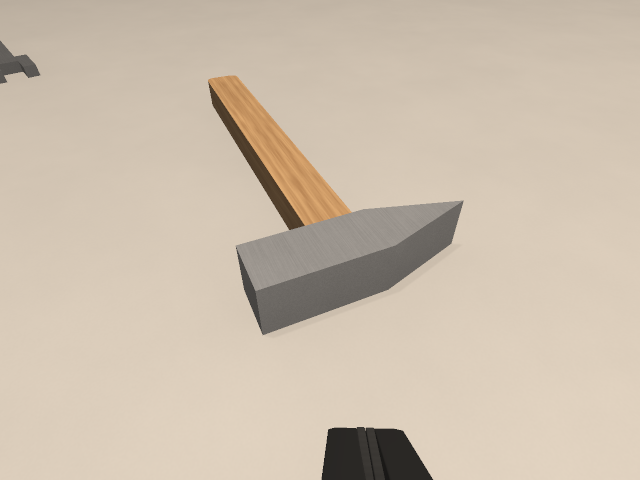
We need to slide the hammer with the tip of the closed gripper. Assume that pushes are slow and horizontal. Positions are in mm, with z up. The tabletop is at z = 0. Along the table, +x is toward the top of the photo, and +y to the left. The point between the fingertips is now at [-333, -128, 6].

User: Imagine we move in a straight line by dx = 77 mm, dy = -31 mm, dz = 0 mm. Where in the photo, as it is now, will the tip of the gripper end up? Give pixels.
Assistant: [425, 236]

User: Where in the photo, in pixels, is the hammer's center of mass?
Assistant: [328, 240]

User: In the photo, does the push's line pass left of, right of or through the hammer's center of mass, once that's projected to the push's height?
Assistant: Right of it

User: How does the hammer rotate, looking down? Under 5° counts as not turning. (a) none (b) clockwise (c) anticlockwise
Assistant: c
